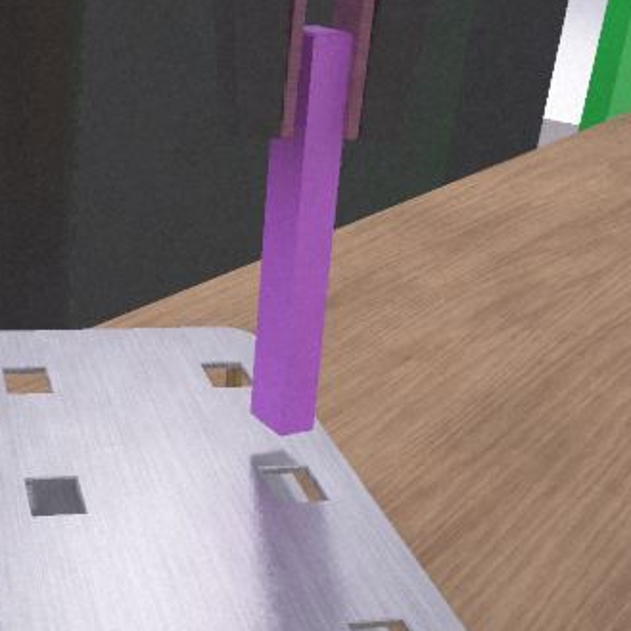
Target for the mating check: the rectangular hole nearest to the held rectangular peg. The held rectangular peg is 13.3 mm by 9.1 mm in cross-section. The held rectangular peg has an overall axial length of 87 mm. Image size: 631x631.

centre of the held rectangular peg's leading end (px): [281, 423]
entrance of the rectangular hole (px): [293, 483]
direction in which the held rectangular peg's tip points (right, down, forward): [-0.03, 0.91, 0.42]
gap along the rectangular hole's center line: 7.0 mm
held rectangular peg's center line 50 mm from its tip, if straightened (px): [307, 214]
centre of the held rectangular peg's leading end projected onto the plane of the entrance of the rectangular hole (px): [277, 449]
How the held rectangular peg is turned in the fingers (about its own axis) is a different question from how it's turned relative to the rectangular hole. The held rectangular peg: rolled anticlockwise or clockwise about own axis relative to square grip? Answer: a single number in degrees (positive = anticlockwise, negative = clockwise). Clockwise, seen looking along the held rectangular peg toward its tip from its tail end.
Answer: 14
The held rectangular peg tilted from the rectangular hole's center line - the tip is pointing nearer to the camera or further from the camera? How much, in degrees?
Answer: nearer, 2 degrees
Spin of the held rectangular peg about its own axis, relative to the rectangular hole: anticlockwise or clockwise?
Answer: anticlockwise
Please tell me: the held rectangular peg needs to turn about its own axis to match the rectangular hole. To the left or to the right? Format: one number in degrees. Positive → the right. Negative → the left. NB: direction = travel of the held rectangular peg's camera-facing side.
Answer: -14
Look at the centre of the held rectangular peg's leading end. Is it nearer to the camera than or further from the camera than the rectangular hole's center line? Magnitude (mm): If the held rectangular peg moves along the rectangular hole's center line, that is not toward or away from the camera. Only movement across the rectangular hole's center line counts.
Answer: further, 15.0 mm
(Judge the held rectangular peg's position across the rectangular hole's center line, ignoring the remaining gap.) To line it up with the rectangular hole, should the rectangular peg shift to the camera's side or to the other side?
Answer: the camera's side
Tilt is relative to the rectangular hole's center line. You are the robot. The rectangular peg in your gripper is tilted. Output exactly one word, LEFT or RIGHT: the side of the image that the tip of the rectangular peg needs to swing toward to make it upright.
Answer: LEFT
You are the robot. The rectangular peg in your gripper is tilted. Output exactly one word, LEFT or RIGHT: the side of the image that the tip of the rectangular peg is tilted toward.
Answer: RIGHT
